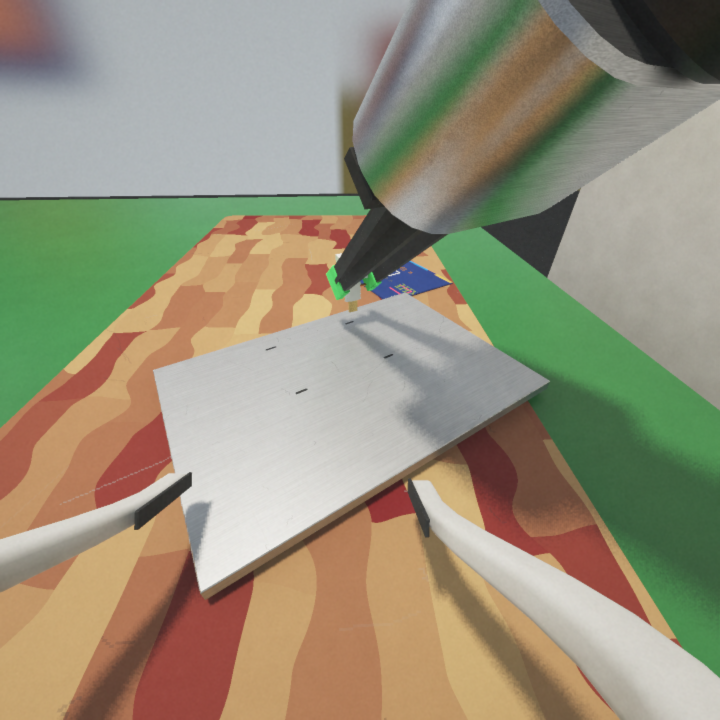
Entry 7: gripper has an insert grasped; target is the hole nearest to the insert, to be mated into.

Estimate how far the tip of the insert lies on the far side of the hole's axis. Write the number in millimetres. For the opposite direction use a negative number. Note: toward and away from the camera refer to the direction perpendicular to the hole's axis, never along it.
0.3
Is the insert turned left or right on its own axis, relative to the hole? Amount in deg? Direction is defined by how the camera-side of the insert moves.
Unclear from this view: probably between 36° left and 11° right. I'd look again from closer, or from another side.
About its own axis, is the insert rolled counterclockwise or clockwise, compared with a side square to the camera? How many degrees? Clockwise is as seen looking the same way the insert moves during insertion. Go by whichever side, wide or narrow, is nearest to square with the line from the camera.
Can't tell exactly from this view: somewhere between 13° clockwise and 34° counterclockwise. I'd look again from closer, or from another side.
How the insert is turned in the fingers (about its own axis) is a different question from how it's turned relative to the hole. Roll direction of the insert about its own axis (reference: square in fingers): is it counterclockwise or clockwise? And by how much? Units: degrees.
Can't tell exactly from this view: somewhere between 44° clockwise and 3° counterclockwise. I'd look again from closer, or from another side.
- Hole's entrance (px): (349, 322)
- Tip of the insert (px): (353, 311)
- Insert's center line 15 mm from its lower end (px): (352, 292)
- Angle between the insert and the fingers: 48°
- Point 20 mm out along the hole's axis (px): (349, 298)
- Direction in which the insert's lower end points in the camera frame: [0.01, 0.81, 0.58]
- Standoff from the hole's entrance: 9.4 mm
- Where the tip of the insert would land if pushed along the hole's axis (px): (353, 322)
